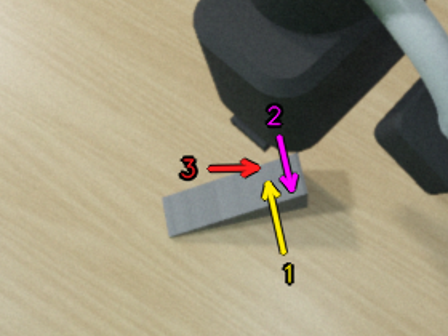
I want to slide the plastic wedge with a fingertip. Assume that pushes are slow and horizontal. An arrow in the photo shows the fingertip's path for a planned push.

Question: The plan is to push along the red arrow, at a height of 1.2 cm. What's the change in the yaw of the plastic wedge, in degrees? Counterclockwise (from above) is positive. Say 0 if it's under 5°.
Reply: 0
